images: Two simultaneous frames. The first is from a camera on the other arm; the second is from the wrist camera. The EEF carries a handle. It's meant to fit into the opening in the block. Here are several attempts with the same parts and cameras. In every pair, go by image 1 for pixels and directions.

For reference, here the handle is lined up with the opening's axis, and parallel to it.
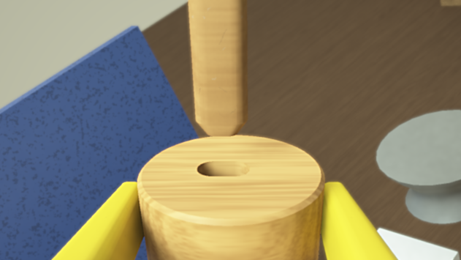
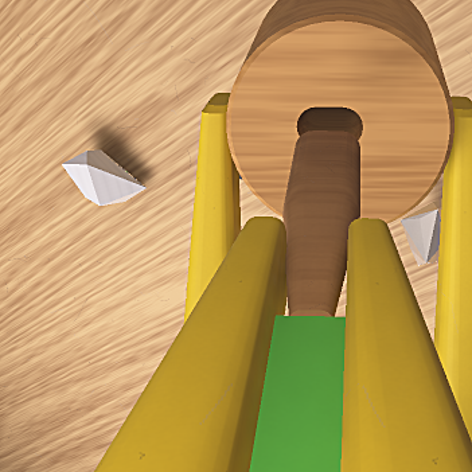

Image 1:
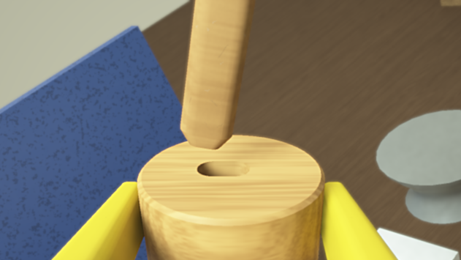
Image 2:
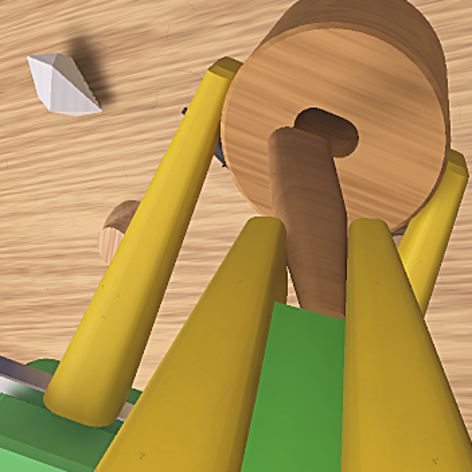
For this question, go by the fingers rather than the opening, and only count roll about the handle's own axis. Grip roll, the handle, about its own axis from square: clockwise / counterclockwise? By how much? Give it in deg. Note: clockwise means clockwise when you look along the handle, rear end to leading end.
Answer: 20° clockwise
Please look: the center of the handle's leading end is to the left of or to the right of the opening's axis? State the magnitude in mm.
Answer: 5 mm left
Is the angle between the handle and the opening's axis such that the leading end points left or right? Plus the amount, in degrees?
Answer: 11° left
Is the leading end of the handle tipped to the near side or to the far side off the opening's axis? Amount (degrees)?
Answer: 2° to the near side
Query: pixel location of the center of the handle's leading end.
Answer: [204, 144]

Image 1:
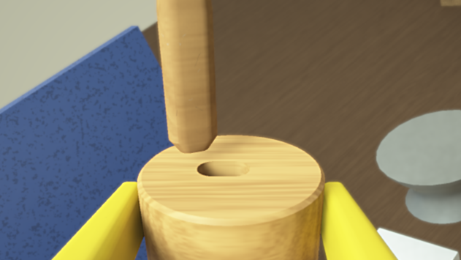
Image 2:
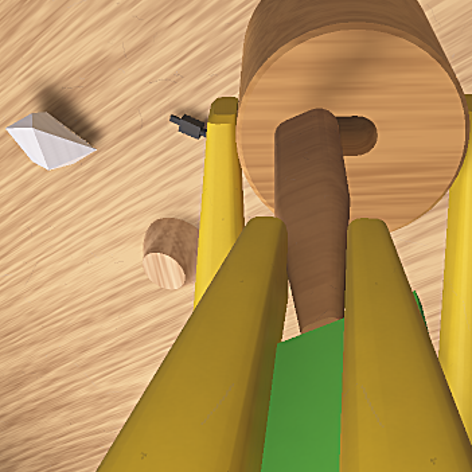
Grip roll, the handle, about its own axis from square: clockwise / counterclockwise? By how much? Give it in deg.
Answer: 23° counterclockwise
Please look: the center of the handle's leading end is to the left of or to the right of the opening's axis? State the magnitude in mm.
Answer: 8 mm left
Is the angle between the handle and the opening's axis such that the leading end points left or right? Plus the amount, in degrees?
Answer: 0°
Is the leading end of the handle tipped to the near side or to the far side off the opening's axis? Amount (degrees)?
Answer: 0°
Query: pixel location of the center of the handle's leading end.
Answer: [194, 148]
